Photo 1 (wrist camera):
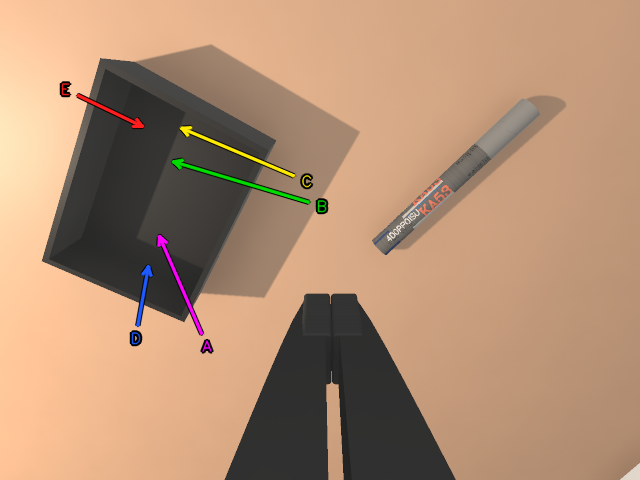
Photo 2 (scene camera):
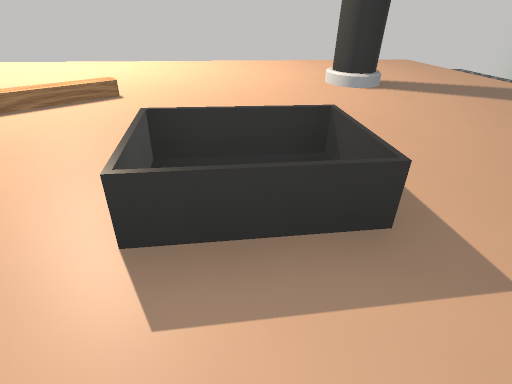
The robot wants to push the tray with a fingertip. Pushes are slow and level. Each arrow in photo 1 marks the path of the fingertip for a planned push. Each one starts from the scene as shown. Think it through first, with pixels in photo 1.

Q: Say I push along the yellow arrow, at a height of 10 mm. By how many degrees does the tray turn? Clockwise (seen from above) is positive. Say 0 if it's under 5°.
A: Center of mass: (164, 197)
Path: (293, 175) to (181, 128)
Looking along the push, its line passes 51 mm right of the center of mass.
Pushing on the right turns it counterclockwise.
Answer: -38

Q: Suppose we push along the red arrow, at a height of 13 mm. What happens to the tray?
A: Center of mass: (164, 197)
Path: (78, 95) to (142, 126)
Looking along the push, its line passes 41 mm left of the center of mass.
Pushing on the left turns it clockwise.
Answer: It slides, and turns clockwise by about 20° (seen from above).
